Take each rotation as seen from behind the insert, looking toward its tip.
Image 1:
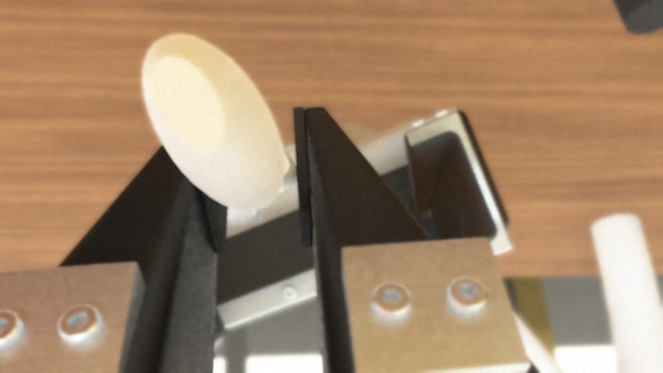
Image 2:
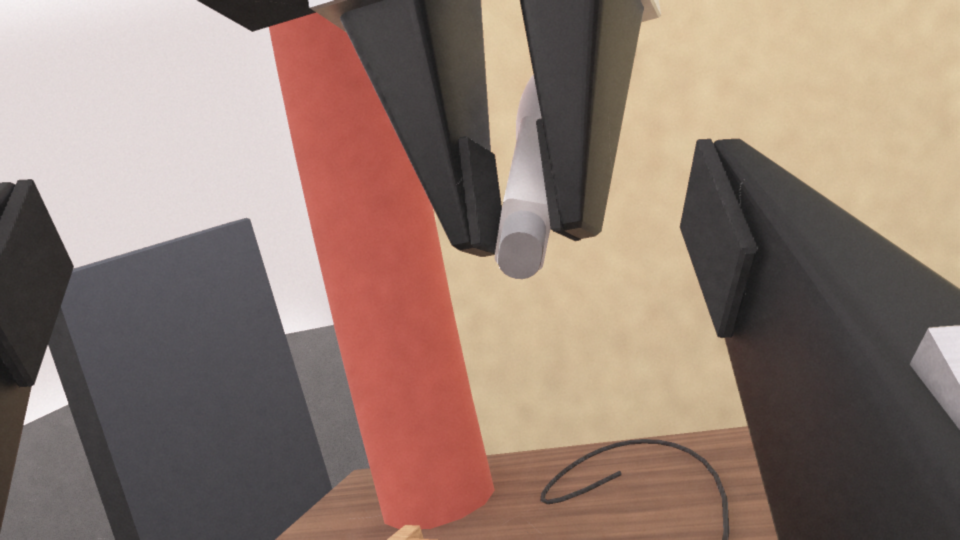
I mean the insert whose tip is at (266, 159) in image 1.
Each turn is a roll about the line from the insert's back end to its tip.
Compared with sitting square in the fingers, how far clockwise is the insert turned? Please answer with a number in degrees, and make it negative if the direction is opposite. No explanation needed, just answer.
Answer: -26
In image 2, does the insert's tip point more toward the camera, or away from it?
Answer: Toward
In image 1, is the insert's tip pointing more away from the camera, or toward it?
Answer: Away
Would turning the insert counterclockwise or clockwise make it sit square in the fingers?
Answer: Clockwise
